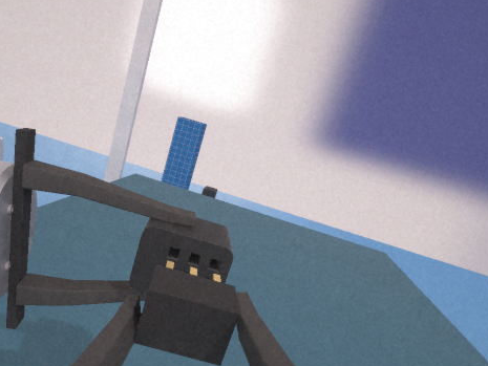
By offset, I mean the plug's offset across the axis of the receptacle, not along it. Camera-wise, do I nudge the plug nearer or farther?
farther
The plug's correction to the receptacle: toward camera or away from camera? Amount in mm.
Away from camera, 2.7 mm.
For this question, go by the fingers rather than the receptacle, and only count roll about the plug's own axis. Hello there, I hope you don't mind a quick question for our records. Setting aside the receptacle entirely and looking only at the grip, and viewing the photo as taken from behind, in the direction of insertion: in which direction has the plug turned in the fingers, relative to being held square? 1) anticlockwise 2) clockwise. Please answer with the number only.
2
